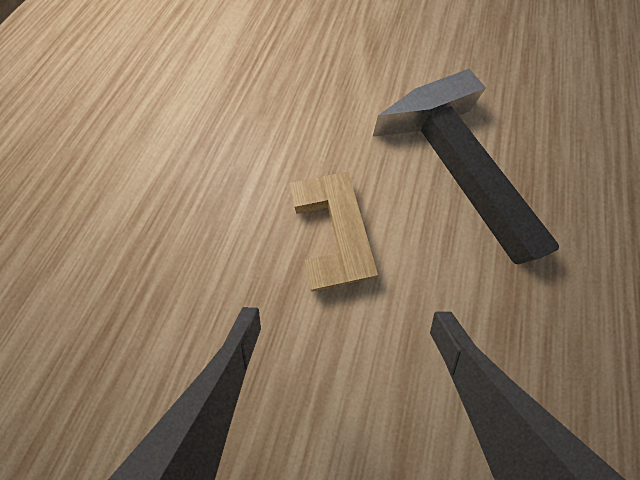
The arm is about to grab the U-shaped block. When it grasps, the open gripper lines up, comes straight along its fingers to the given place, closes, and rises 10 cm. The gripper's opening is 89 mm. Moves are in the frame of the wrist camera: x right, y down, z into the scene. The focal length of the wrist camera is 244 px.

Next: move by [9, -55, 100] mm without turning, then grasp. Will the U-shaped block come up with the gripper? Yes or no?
Yes
